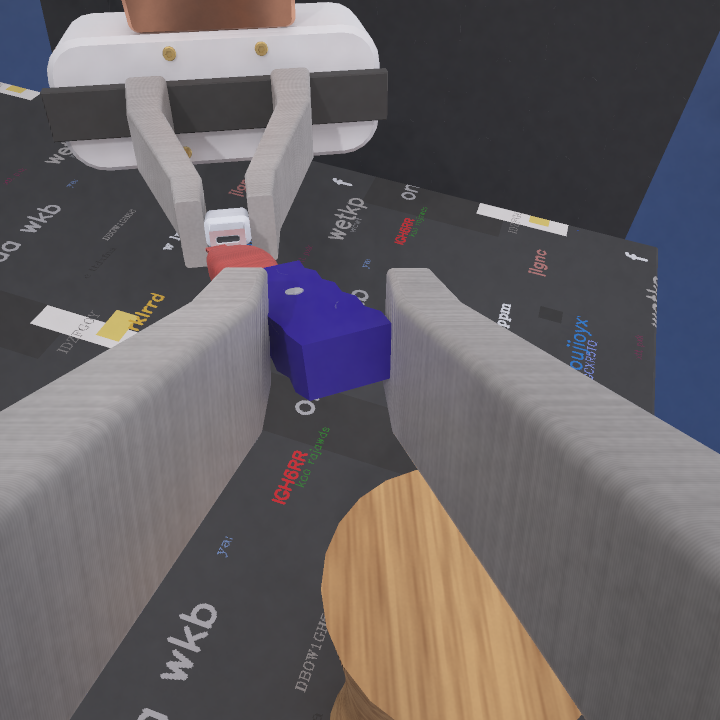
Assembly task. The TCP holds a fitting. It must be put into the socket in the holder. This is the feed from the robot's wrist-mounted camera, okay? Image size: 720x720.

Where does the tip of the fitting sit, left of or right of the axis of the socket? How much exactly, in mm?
Left, 3.0 mm

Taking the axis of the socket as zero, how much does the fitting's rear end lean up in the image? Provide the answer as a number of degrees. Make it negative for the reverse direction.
1

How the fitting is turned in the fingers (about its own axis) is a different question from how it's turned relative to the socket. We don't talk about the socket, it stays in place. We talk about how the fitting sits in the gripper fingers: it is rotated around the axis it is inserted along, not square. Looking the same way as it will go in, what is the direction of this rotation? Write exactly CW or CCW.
CCW

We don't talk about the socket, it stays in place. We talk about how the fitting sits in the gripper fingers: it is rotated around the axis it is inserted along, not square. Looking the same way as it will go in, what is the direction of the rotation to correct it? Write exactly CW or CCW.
CW

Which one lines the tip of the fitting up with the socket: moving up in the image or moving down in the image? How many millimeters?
Up, 0.3 mm

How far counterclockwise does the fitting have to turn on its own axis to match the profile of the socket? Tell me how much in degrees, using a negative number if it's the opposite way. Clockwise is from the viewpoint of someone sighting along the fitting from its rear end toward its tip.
-3

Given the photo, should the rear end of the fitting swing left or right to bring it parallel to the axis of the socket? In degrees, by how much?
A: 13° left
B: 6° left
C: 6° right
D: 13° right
A
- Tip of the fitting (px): (215, 247)
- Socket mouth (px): (227, 239)
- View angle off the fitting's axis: 16°
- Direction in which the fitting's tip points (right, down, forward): [-0.39, -0.33, 0.86]
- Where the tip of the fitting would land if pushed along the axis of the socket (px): (215, 240)
